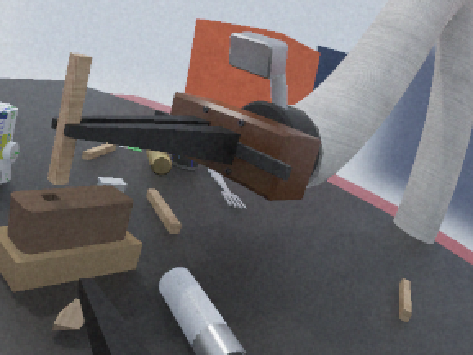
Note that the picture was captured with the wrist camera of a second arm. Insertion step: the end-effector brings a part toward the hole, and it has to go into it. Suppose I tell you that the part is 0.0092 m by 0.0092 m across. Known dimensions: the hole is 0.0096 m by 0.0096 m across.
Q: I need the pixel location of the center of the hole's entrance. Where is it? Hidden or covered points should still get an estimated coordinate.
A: (50, 196)
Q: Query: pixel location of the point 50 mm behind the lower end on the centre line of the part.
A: (73, 94)
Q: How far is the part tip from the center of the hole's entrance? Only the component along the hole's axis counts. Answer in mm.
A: 10.3 mm
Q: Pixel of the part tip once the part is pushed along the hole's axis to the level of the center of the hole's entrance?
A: (55, 197)
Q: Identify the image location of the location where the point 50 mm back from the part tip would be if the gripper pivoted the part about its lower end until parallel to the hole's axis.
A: (69, 92)
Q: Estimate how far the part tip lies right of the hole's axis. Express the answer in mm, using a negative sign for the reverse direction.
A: 2.8
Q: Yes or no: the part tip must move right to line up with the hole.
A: No
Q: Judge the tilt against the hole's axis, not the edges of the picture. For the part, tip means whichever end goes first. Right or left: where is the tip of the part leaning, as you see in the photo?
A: left
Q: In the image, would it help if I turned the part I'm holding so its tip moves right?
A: Yes
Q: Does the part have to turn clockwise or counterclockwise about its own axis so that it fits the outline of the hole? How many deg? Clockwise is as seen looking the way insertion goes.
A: Can't tell exactly from this view: somewhere between 7° clockwise and 39° counterclockwise. I'd look again from closer, or from another side.
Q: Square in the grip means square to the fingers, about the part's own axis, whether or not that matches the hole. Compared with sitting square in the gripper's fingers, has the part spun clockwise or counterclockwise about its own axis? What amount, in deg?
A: Unclear from this view: probably between 38° clockwise and 8° counterclockwise. I'd look again from closer, or from another side.
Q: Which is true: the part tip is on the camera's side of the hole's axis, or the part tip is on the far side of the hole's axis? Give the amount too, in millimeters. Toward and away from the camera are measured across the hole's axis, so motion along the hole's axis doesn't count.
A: Hard to tell from this view: probably between 3.0 mm to the camera's side and 8.0 mm to the far side. A closer look or another angle would help.
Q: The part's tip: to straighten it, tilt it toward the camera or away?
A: Toward, by 4°.
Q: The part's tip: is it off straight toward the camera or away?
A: Away, by 4°.
